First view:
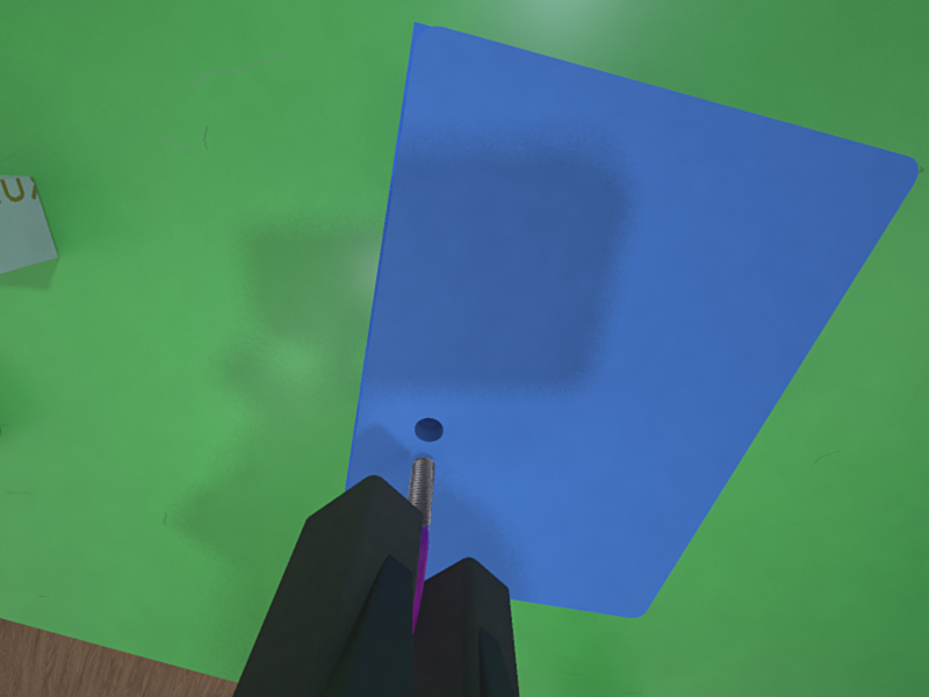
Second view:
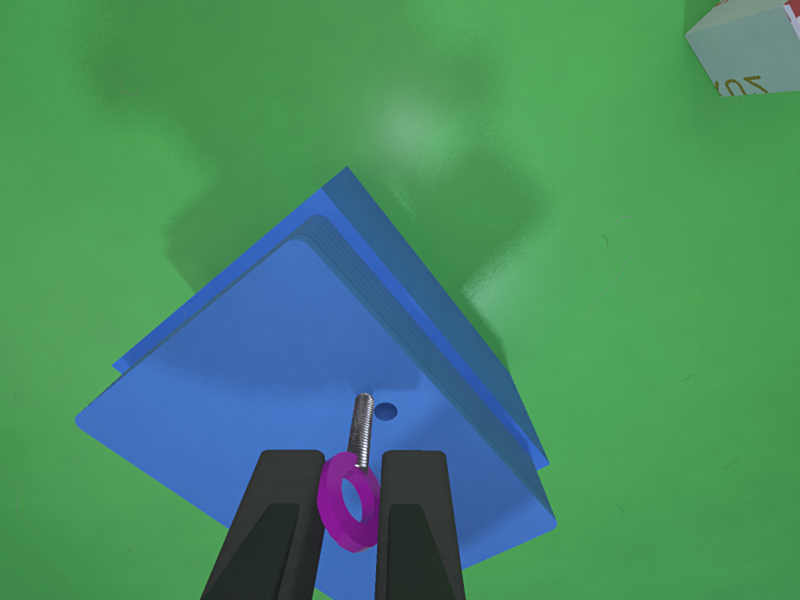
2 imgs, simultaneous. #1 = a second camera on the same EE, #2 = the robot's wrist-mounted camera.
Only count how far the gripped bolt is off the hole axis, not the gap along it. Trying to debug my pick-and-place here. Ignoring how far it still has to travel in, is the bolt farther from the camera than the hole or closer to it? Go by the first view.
Farther
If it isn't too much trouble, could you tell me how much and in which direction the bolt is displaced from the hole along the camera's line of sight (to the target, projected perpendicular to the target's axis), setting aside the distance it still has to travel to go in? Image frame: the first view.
6.1 mm away from the camera
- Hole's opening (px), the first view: [429, 430]
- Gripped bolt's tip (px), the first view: [424, 465]
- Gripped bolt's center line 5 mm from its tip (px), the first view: [421, 485]
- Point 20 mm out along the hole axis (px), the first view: [417, 521]
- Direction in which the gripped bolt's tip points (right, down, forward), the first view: [0.00, -0.43, 0.90]
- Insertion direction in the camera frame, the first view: [0.00, -0.43, 0.90]
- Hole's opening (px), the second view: [385, 411]
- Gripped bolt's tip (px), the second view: [364, 400]
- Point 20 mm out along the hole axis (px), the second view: [381, 496]
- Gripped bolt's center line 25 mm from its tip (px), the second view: [349, 517]
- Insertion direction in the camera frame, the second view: [0.00, -0.42, 0.91]
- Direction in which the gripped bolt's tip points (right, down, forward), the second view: [0.00, -0.43, 0.90]
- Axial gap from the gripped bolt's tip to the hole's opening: 1.8 mm
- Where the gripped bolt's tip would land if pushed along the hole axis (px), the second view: [365, 394]
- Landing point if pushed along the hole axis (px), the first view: [425, 458]
